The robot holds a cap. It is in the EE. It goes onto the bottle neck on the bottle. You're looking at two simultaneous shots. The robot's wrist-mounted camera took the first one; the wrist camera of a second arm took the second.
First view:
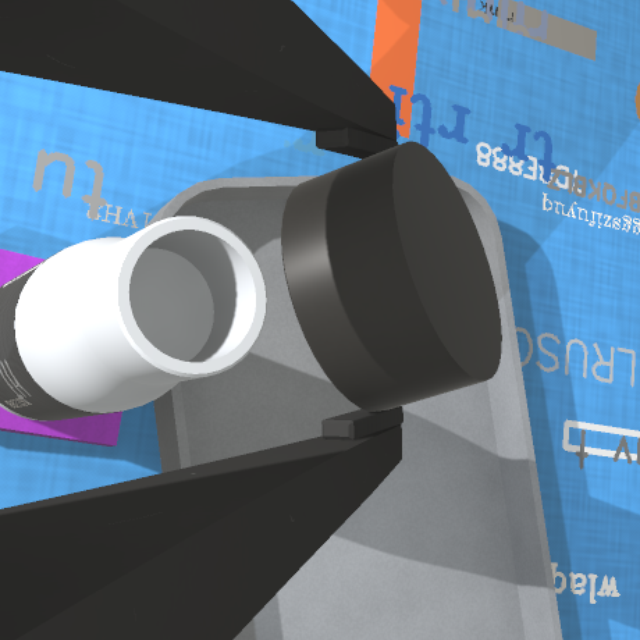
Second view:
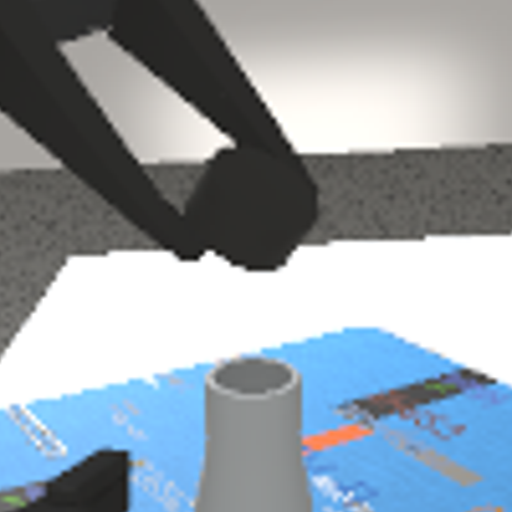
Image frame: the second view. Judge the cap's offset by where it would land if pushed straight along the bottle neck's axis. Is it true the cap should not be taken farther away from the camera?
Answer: No
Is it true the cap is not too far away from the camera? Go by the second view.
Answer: Yes
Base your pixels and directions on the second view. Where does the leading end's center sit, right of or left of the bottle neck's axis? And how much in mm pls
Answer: left, 3.8 mm
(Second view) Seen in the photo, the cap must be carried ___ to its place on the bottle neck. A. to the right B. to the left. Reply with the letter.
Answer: A
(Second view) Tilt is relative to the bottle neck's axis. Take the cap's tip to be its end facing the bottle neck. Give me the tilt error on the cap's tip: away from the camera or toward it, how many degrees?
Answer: Away from the camera, 20°
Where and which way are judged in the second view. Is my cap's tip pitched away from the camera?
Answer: Yes.
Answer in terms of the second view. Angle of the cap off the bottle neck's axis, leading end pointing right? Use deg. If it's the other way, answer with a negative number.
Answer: -29
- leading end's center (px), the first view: (345, 296)
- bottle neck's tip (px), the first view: (194, 295)
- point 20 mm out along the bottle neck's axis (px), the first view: (245, 278)
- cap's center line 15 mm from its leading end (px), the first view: (446, 261)
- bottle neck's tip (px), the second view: (252, 376)
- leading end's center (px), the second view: (237, 229)
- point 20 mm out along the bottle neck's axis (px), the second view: (252, 312)
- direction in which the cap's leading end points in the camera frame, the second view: [-0.43, 0.72, 0.54]
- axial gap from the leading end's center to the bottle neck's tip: 46.7 mm
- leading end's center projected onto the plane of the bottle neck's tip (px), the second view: (239, 384)
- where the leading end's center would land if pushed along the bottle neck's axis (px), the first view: (207, 333)
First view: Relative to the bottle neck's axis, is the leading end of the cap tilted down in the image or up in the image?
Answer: down
